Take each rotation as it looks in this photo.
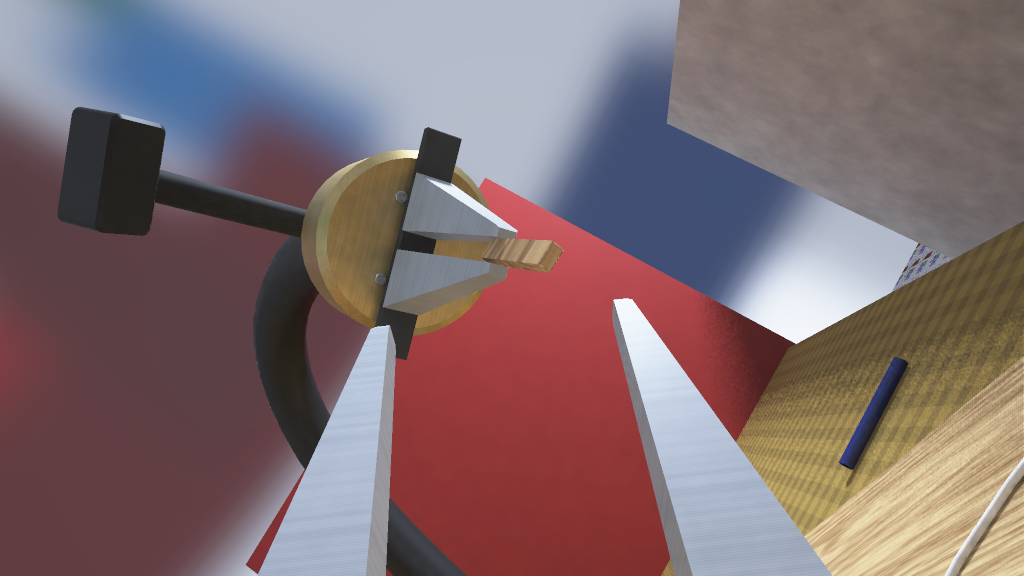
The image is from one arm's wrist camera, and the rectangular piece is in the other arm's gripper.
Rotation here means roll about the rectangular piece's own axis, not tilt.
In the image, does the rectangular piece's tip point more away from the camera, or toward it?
toward
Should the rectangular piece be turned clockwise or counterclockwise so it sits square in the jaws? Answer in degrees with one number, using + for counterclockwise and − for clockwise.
19.6
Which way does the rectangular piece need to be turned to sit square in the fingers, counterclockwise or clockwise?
counterclockwise
